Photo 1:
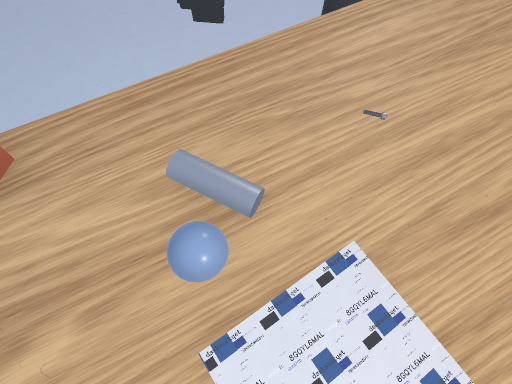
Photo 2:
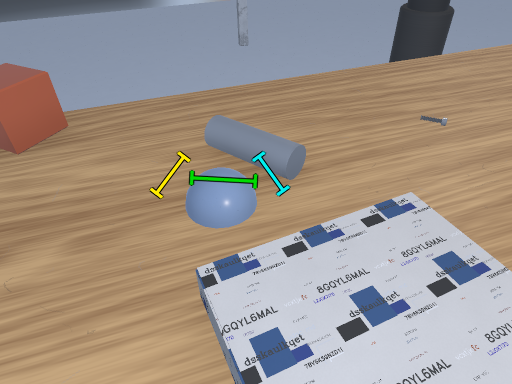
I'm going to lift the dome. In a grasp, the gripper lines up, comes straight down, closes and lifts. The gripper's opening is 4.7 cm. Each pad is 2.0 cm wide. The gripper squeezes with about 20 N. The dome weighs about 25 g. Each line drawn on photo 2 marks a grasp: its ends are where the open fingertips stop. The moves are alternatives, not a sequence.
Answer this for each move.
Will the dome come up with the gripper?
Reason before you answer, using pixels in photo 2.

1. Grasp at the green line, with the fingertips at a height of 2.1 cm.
Open fingertips: (191, 177) and (255, 181)
Way in: clear.
The fingers overlap it by 0.6 cm from their tips.
They meet a corner or a slope.
That's too steep for friction to hold.
Answer: No.

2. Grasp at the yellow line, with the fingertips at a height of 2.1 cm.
Open fingertips: (156, 193) and (183, 156)
Way in: clear.
Between the pads: nothing. They close 1.1 cm to the side of it.
Answer: No.
